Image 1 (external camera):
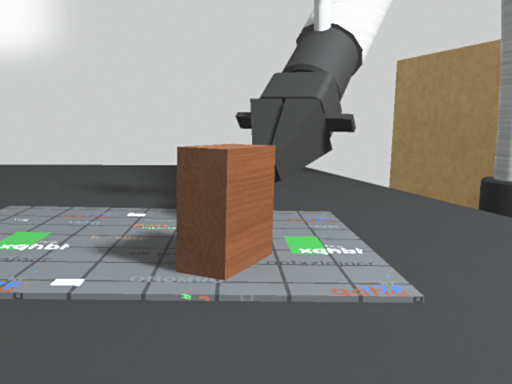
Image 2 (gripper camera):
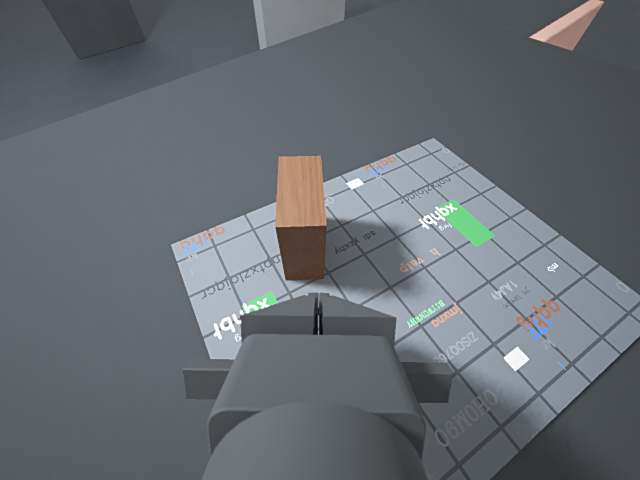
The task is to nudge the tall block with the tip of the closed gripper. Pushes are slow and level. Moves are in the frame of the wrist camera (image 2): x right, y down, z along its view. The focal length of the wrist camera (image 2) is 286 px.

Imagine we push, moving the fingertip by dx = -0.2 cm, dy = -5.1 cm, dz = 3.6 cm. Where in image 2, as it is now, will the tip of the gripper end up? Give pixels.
(316, 220)

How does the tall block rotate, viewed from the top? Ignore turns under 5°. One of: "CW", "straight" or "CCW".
CCW

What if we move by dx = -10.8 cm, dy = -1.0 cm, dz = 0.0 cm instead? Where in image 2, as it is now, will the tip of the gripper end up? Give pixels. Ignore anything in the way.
(120, 290)

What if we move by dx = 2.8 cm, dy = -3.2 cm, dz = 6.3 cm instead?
(355, 246)
